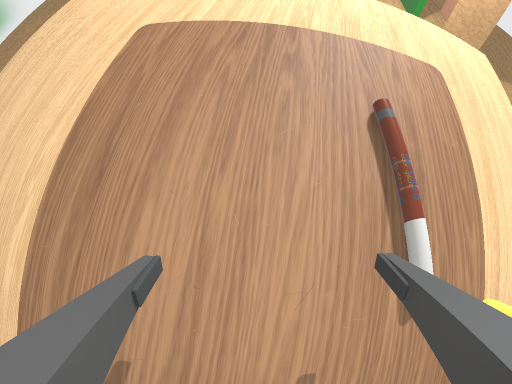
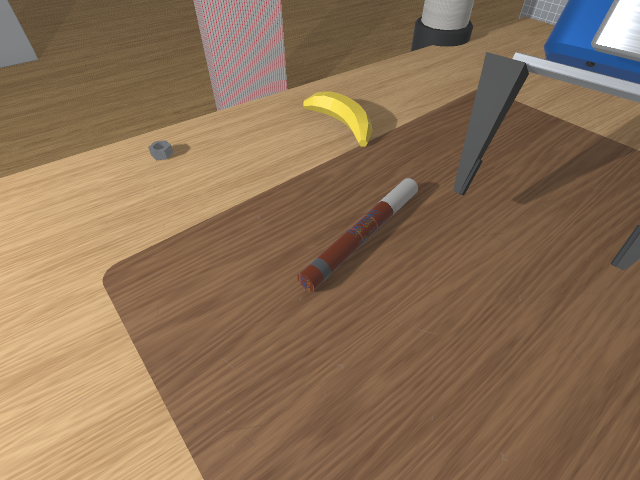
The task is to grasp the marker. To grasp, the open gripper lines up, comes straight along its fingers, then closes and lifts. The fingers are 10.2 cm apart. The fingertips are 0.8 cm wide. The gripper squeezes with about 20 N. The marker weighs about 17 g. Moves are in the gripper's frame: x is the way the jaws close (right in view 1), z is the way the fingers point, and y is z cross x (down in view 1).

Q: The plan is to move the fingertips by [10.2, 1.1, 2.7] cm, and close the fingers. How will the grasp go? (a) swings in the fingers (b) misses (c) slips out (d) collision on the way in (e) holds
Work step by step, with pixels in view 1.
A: Open fingertips: [352, 254] and [464, 241]
Their height above the table: 0.8 cm
Way in: clear.
The fingers overlap it by 1.3 cm from their tips.
Width at the pads: 1.5 cm
Once gripped, the pads press on it head-on.
Weight: about 17 g
Center of mass: [405, 181]
The pads can hold that.
Answer: e
